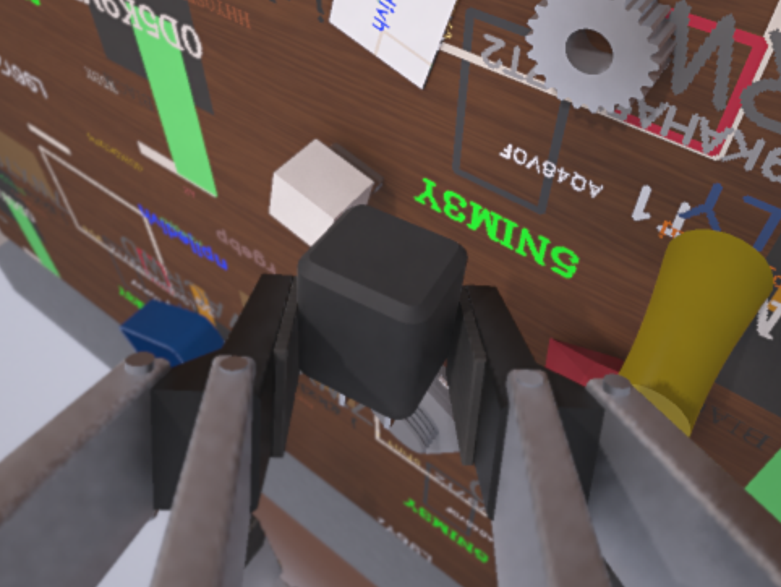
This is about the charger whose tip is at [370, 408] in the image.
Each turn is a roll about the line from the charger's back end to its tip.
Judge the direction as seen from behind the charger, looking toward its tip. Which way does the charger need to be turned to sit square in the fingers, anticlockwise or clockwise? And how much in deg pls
28° anticlockwise
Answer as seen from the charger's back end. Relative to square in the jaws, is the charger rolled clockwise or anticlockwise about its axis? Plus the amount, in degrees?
28° clockwise
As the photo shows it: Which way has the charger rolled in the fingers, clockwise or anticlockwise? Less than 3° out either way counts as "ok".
Clockwise
